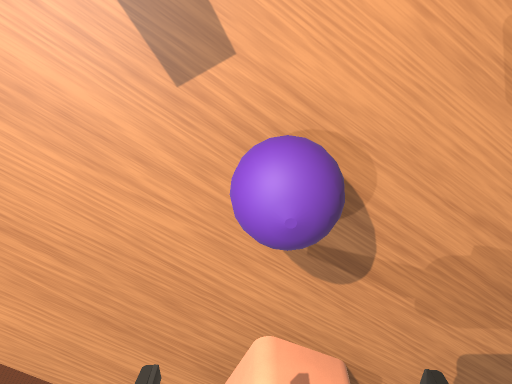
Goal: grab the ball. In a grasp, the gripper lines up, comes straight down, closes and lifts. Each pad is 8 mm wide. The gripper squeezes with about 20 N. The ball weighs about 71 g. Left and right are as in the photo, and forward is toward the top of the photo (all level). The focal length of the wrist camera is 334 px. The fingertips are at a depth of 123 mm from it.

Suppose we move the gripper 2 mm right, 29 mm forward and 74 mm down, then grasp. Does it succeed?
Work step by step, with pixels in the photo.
Open fingertips: (195, 205) and (377, 206)
Their height above the table: 38 mm
Way in: clear.
The fingers overlap it by 23 mm from their tips.
Width at the pads: 58 mm
Once gripped, the pads press on it about 15° from head-on.
Weight: about 71 g
Center of mass: (286, 192), 4 mm horizontally from the middle of where it's gripped
The pads can hold that.
Answer: Yes.
